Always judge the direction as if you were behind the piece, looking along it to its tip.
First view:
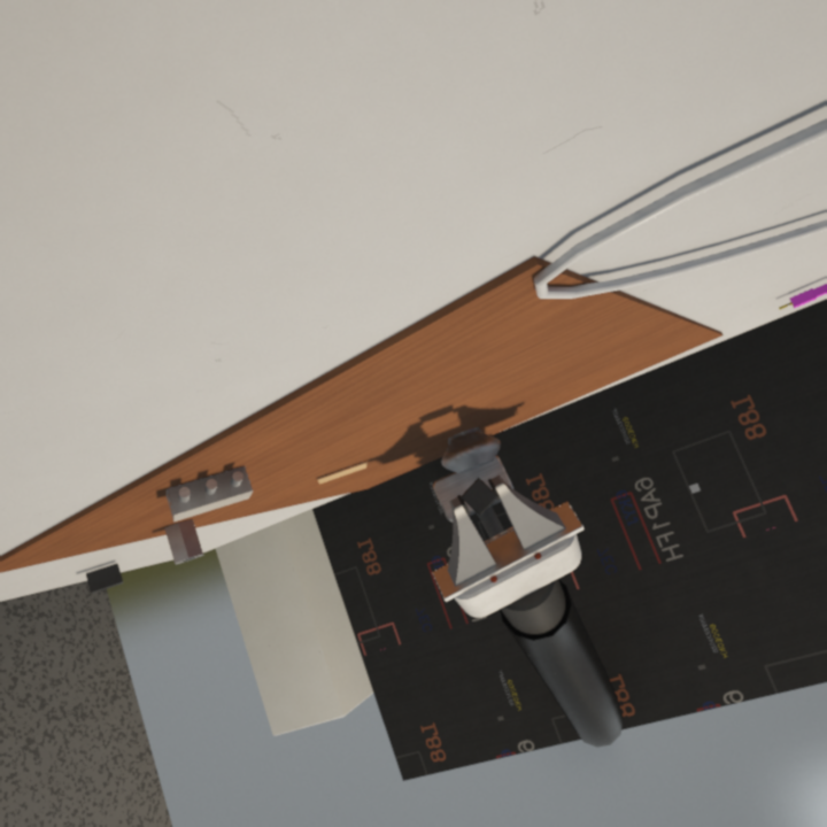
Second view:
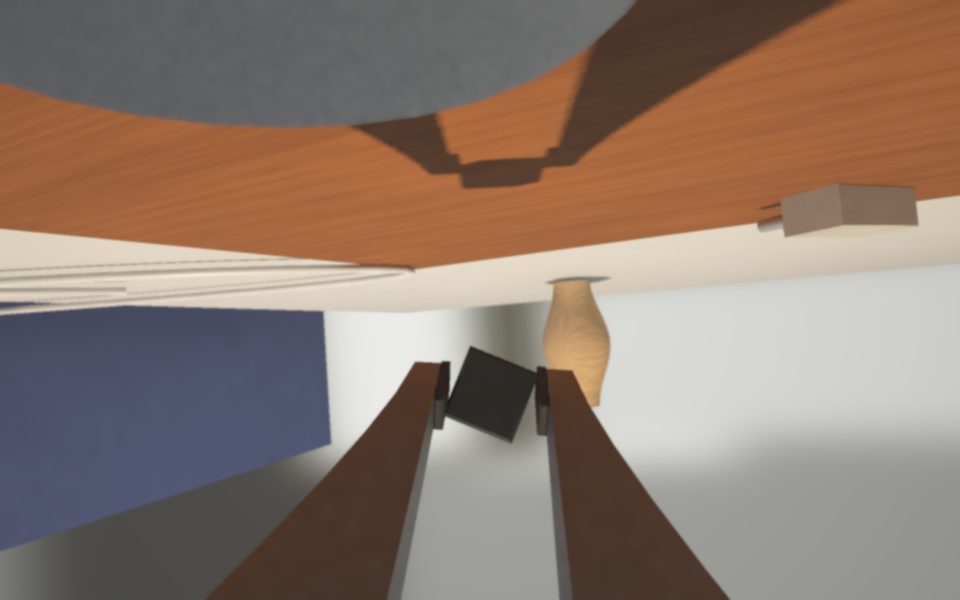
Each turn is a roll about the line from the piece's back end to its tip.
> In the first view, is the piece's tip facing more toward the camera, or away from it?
Toward
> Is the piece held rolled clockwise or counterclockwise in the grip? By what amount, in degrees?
Clockwise, 19 deg
